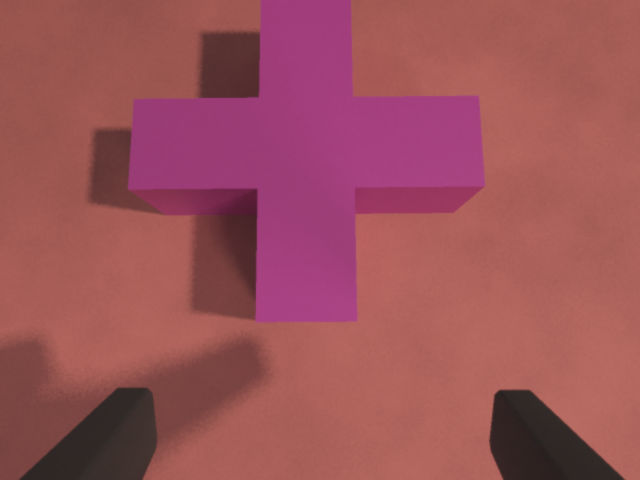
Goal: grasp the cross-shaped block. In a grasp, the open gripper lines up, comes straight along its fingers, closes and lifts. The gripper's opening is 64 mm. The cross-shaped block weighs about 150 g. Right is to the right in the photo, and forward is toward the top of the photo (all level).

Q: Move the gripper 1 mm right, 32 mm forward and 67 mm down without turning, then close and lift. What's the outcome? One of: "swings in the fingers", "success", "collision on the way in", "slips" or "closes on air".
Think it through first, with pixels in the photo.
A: Open fingertips: (230, 279) and (418, 280)
Their height above the table: 5 mm
Way in: clear.
The fingers overlap it by 32 mm from their tips.
Width at the pads: 28 mm
Once gripped, the pads press on it head-on.
Weight: about 150 g
Center of mass: (307, 161)
The pads can hold that.
Answer: success

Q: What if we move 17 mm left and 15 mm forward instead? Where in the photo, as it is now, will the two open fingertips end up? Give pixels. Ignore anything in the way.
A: (71, 336) and (397, 337)

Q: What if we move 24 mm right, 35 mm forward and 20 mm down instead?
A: (291, 251) and (553, 252)

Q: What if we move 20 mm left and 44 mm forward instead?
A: (72, 193) and (382, 193)

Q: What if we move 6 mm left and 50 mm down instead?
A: (192, 383) and (410, 384)
